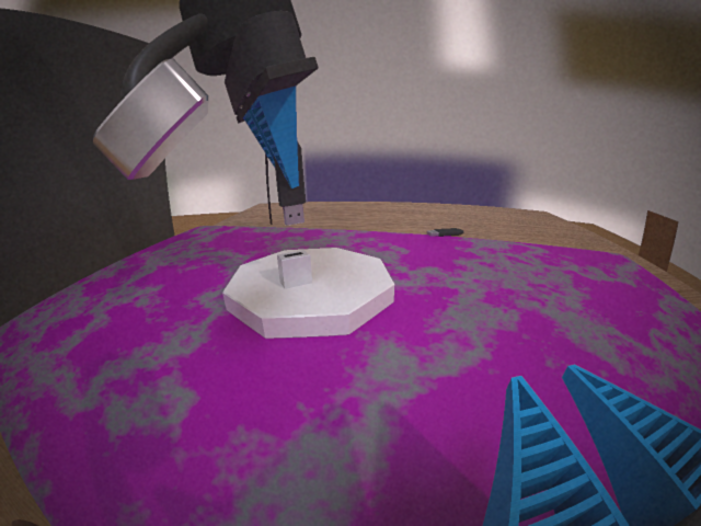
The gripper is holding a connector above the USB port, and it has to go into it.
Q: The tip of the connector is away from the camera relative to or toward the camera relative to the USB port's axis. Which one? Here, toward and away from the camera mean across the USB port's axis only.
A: Toward
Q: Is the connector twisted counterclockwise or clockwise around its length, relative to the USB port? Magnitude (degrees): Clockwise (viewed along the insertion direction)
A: Clockwise, 1 degree
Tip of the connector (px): [294, 223]
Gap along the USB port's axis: 2.3 cm
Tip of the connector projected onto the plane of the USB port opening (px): [297, 258]
